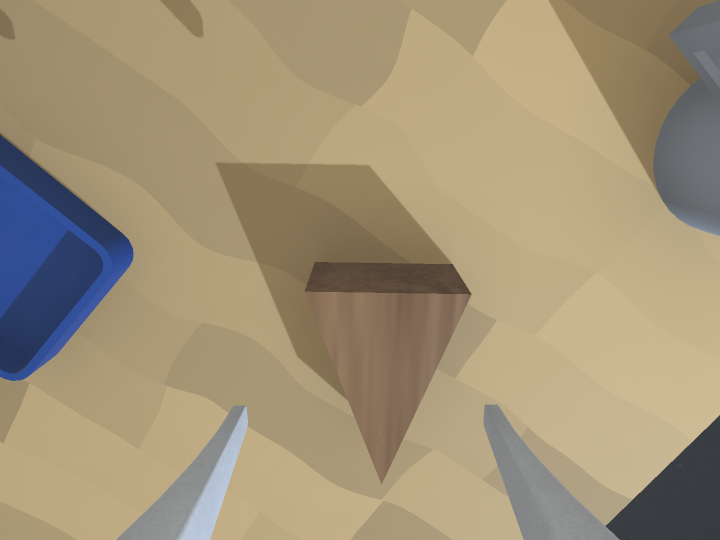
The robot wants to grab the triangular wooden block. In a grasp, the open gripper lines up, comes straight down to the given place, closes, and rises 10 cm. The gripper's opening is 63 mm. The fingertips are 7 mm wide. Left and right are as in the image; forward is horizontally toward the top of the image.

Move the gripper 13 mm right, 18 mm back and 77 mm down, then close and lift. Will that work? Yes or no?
Yes

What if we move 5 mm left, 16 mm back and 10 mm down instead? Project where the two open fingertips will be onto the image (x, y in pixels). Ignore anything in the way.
[242, 441] and [454, 441]

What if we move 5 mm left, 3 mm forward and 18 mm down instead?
[244, 371] and [453, 370]
